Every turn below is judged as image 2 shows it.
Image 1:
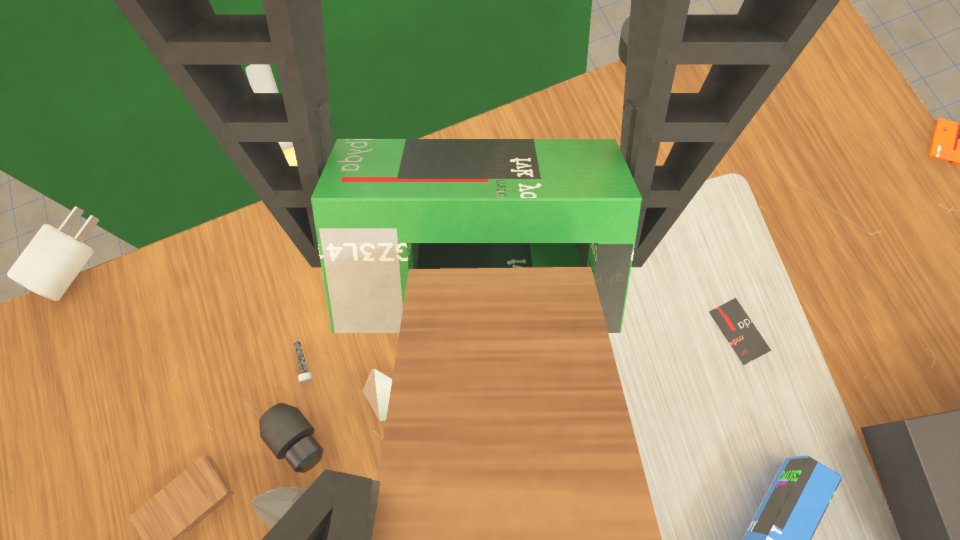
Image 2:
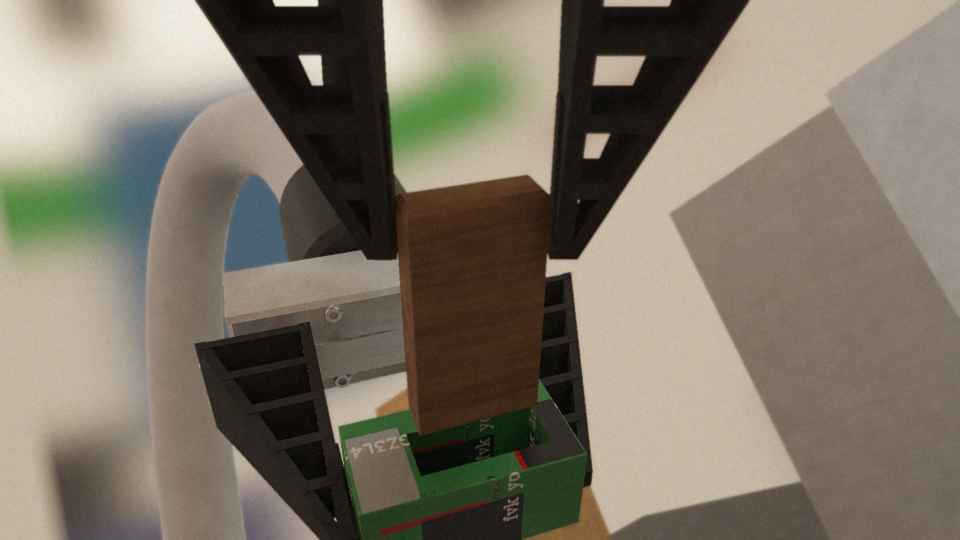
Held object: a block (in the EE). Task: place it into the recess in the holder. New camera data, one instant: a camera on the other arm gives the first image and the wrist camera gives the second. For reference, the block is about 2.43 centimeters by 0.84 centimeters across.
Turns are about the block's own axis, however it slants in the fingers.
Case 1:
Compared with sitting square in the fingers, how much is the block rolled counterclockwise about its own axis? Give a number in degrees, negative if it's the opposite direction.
20
